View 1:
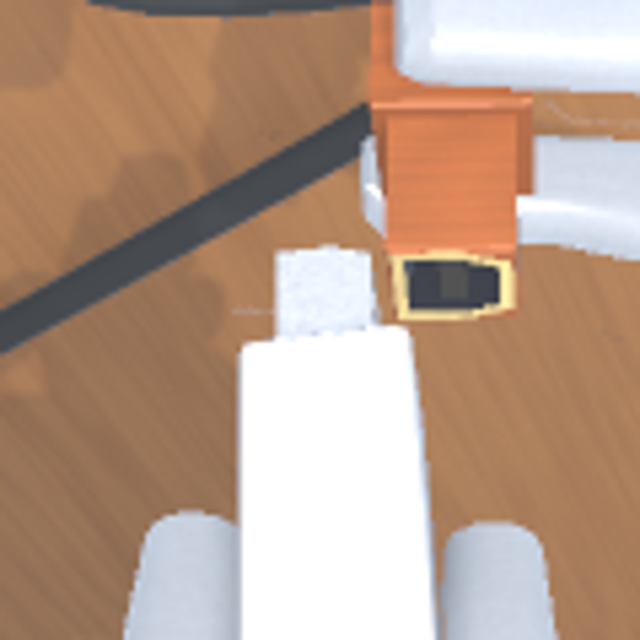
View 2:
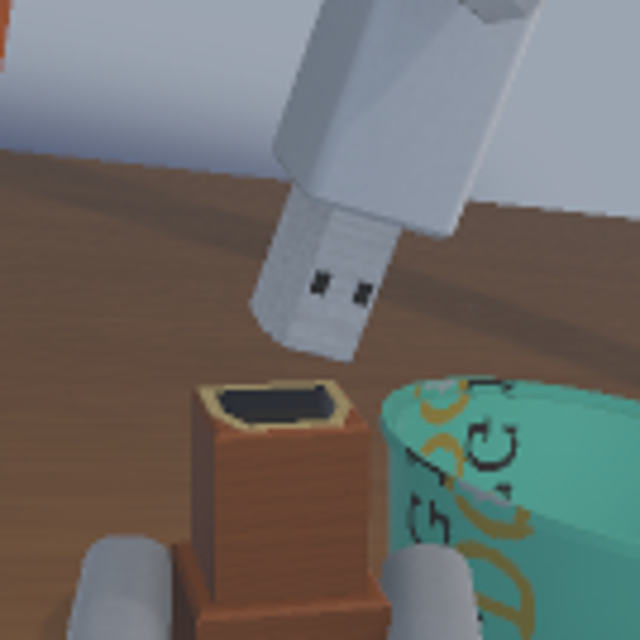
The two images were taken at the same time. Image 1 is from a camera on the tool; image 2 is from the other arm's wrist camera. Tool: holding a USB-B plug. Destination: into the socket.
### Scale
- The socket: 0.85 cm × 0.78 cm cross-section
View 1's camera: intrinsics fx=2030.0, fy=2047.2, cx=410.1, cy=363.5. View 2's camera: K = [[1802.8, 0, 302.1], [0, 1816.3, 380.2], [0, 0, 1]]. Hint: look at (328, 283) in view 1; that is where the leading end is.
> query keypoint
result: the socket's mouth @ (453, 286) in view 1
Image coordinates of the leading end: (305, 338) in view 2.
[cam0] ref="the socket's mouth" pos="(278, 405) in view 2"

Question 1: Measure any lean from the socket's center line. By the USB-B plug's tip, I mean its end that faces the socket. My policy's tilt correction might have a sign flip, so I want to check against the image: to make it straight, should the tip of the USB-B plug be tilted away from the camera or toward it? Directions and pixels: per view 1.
The tip should be tilted toward the camera.
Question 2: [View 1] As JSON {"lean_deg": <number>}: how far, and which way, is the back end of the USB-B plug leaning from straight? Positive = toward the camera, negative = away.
{"lean_deg": 18}
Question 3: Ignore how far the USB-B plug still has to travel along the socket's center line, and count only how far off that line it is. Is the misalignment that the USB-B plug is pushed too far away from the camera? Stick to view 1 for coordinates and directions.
No
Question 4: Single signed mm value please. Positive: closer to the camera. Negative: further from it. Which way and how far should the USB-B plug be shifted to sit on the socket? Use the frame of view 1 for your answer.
-3.3
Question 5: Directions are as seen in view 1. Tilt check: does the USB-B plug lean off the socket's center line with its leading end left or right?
left
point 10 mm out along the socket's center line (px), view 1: (452, 395)
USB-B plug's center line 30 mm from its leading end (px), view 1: (341, 569)
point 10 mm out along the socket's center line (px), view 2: (280, 271)
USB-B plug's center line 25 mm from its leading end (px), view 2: (418, 32)
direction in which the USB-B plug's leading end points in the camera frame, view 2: [-0.33, 0.89, 0.32]
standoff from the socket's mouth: 0.0019 m
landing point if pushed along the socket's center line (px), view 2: (304, 361)
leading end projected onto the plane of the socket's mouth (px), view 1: (329, 262)
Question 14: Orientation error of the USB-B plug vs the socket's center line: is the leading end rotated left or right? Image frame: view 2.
left
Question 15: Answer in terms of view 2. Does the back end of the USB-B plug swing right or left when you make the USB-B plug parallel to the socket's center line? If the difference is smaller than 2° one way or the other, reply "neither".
left
